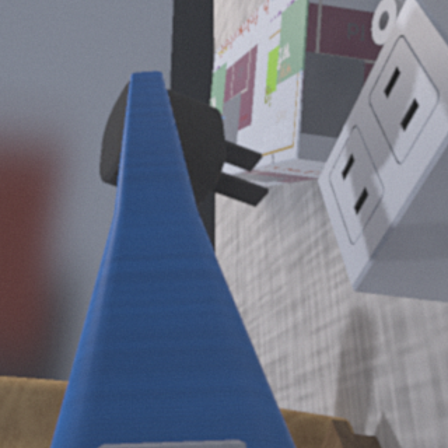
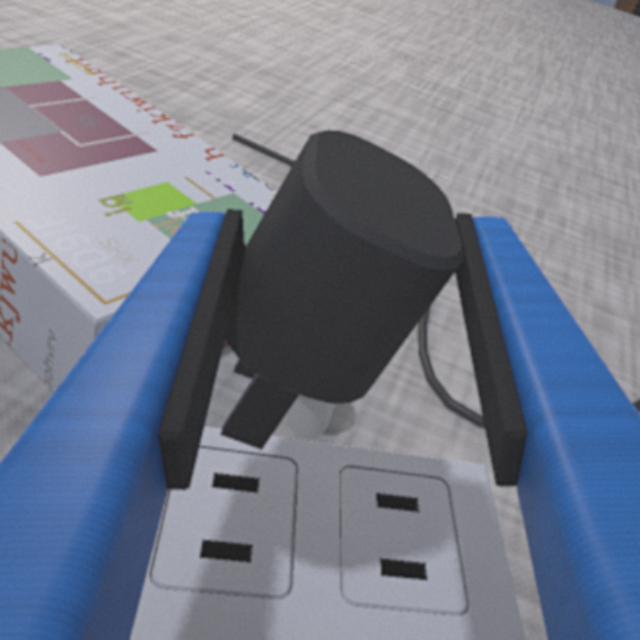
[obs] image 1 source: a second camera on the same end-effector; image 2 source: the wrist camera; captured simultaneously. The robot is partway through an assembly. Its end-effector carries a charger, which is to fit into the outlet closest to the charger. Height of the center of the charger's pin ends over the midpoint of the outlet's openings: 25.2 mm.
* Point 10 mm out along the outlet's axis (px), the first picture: (317, 178)
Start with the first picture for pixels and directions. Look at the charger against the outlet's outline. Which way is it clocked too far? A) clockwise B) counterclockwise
A
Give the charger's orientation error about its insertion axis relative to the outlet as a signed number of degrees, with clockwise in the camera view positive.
2°
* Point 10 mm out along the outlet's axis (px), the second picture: (242, 473)
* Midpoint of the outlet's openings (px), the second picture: (231, 515)
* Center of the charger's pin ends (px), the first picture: (260, 180)
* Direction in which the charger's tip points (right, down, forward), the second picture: [-0.51, 0.79, 0.34]
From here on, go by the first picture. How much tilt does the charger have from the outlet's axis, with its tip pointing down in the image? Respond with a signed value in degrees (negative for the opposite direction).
+12
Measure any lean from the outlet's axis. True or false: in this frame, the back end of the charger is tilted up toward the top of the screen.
True
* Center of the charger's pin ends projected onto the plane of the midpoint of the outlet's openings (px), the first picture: (352, 192)
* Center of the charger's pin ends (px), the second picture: (246, 407)
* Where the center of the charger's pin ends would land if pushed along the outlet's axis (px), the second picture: (217, 519)
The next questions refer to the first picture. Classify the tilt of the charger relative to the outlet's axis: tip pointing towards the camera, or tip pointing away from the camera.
Away
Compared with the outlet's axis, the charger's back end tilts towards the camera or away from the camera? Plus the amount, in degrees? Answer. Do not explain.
Towards, 9°
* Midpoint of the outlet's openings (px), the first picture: (354, 183)
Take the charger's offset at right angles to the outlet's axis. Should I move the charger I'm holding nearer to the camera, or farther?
I should move it nearer.
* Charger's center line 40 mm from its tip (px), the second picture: (383, 196)
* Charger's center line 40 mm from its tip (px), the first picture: (121, 129)
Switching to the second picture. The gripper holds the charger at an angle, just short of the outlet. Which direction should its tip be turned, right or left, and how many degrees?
Right, 15 degrees
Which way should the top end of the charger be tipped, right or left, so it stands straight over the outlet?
It should be tipped left.
